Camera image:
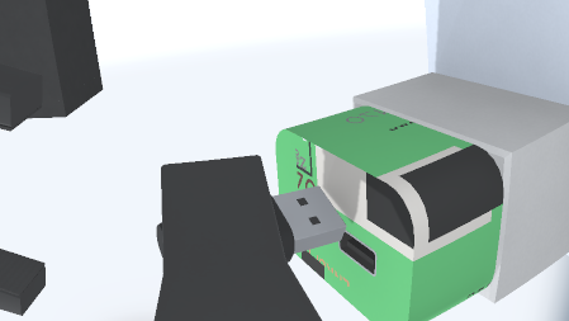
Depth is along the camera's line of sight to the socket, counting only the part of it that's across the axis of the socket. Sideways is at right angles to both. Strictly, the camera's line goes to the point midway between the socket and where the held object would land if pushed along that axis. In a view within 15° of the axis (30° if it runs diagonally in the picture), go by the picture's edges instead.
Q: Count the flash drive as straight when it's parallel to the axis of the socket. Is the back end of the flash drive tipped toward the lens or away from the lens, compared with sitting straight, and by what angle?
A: Toward the lens, 2.7°
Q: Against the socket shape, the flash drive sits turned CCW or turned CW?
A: CW
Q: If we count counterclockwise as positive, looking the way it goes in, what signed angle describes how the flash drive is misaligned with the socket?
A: -22.4°
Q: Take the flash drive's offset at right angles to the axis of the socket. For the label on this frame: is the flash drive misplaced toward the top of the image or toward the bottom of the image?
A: Top
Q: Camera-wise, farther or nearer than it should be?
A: Farther
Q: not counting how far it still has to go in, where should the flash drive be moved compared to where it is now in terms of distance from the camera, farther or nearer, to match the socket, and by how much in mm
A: nearer, 2 mm
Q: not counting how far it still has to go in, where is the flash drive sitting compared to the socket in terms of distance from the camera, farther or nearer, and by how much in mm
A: farther, 2 mm
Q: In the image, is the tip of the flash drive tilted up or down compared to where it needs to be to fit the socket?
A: down
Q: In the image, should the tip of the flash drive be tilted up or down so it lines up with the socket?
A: up
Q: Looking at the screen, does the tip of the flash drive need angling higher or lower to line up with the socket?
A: Higher
